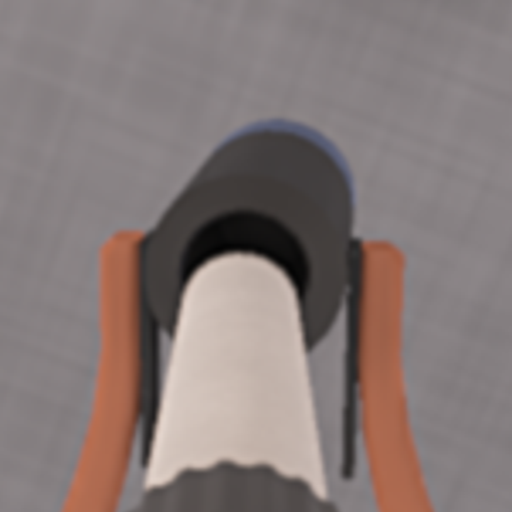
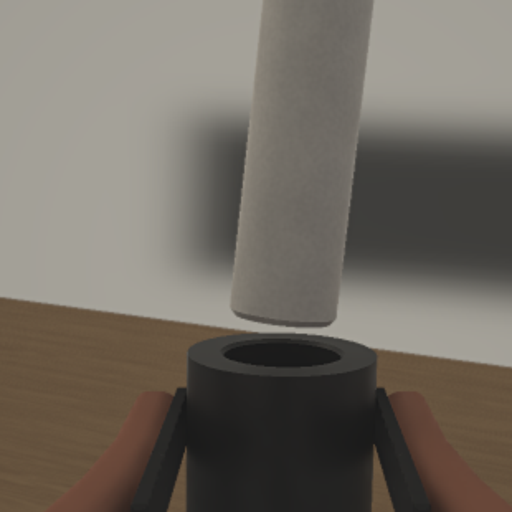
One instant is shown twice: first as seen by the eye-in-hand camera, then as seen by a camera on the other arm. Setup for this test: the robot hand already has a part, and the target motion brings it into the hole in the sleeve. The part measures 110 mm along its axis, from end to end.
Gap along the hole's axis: 6.0 mm
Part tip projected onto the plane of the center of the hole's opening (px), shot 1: [243, 299]
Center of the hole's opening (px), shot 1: [245, 274]
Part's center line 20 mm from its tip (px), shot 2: [297, 186]
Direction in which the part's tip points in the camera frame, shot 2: [-0.11, 0.99, 0.07]
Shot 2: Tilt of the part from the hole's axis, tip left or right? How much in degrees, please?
5° left
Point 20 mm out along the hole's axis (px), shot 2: [285, 224]
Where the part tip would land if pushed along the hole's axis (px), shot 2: [281, 357]
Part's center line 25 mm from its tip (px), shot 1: [238, 352]
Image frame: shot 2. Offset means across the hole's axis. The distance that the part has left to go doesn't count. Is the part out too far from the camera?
No
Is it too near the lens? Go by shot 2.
Yes
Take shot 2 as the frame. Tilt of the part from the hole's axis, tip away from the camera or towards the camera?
Towards
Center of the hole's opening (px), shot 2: [282, 351]
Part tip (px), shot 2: [282, 318]
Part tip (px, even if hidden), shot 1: [239, 309]
